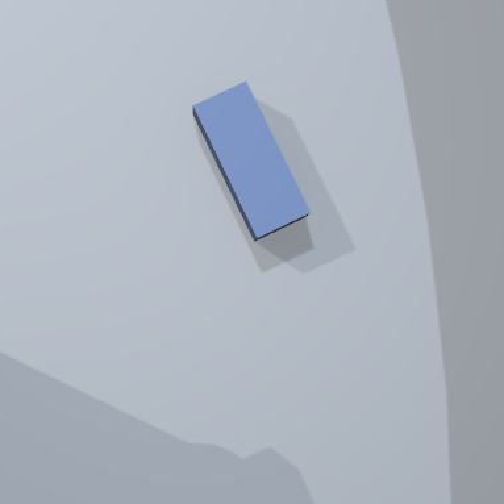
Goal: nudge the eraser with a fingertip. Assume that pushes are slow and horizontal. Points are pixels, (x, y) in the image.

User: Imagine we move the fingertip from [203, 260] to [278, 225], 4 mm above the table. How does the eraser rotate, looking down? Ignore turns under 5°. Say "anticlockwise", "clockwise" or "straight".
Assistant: anticlockwise

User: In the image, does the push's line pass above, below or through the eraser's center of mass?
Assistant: Below it

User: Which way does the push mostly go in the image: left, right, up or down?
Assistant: right
